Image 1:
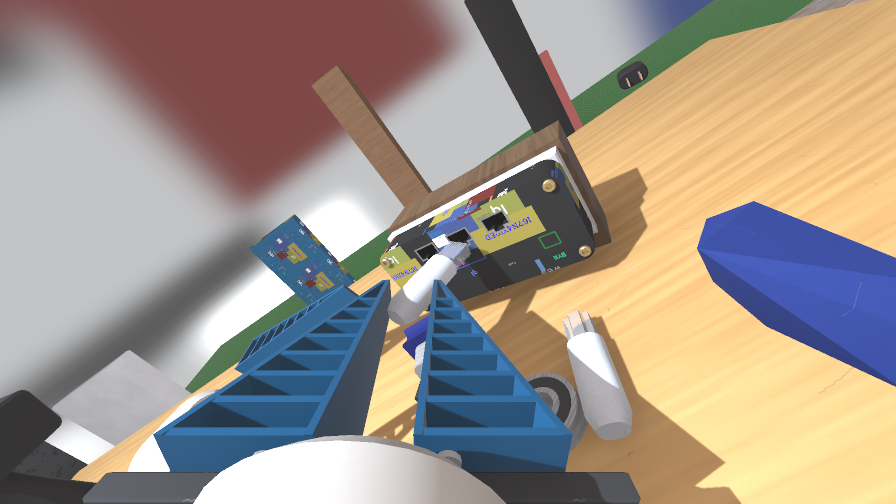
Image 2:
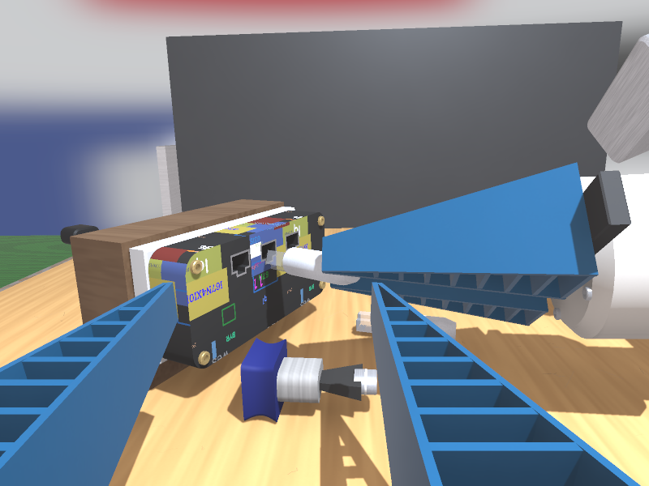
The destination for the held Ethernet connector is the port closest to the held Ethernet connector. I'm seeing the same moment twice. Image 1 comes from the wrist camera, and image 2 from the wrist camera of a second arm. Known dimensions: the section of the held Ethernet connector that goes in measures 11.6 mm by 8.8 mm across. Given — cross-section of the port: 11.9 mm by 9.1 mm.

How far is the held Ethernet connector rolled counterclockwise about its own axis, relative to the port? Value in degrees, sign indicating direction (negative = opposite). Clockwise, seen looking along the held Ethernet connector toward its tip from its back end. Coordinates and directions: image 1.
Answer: -18
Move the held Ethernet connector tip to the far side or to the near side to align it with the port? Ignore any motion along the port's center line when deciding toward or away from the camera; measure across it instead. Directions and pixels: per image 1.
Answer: Near side
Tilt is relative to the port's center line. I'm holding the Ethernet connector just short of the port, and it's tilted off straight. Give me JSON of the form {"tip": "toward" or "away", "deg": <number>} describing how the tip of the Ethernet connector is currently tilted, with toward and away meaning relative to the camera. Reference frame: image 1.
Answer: {"tip": "toward", "deg": 14}
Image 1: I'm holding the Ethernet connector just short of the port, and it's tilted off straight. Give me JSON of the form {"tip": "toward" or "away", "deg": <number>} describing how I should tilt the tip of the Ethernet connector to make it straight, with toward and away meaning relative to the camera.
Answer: {"tip": "away", "deg": 14}
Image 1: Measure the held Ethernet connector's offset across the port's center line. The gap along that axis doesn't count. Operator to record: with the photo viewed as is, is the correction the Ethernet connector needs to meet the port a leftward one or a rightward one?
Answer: Leftward
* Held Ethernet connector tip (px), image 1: (460, 247)
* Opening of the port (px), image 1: (459, 237)
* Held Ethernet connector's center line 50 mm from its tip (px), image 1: (400, 312)
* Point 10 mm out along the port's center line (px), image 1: (454, 248)
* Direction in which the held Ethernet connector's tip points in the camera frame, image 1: [0.56, -0.59, 0.58]
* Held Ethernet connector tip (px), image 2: (276, 257)
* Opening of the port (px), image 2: (268, 250)
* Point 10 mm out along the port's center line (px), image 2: (285, 252)
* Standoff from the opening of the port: 4.3 mm
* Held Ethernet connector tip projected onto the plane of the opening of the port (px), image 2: (268, 257)
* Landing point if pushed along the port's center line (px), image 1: (462, 242)
